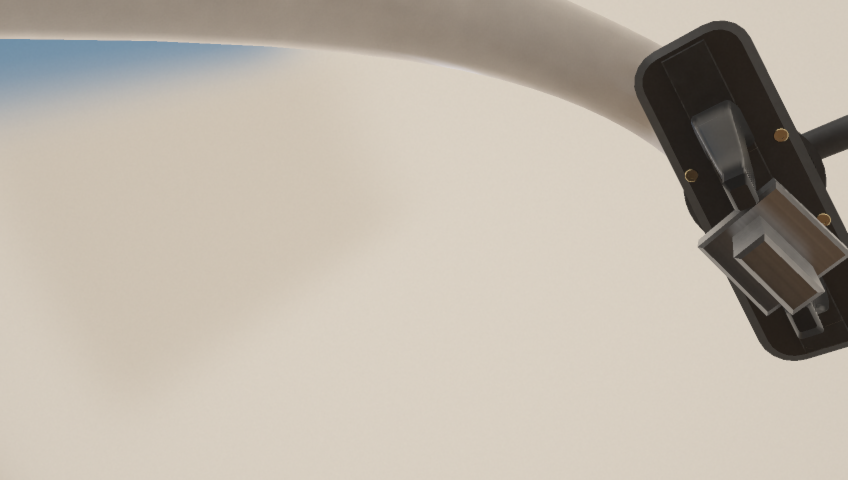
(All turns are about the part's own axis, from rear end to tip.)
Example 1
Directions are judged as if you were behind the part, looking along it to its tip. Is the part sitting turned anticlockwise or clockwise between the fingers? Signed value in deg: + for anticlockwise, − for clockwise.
-18

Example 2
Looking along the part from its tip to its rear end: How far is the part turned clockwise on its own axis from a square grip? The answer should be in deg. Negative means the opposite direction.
-18

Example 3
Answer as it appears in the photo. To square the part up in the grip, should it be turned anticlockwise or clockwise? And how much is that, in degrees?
clockwise, 18°
